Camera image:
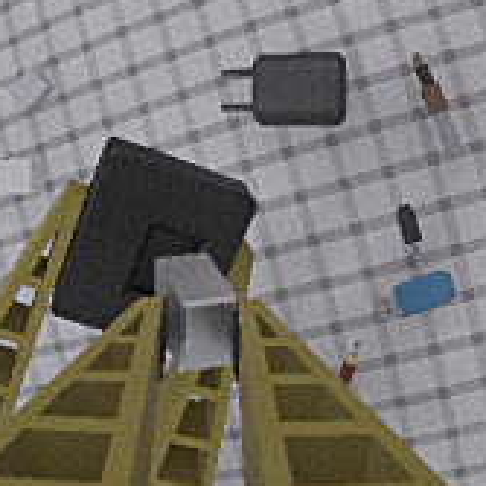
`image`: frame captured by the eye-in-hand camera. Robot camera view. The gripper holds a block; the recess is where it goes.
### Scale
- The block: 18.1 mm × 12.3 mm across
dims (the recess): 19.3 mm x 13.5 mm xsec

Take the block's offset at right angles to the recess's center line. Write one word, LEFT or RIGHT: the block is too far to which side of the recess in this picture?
RIGHT

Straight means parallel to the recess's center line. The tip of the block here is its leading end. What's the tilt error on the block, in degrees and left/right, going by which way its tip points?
9° left

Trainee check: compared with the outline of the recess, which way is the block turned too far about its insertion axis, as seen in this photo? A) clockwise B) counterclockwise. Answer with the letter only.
B

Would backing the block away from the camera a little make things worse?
No

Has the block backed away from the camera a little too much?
No

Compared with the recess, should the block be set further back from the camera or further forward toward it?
Further back

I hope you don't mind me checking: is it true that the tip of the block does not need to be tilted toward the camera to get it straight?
Yes

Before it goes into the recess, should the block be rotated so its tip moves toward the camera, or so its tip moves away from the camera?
It should be rotated so its tip moves away from the camera.

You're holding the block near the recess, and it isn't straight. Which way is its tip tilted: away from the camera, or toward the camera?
toward
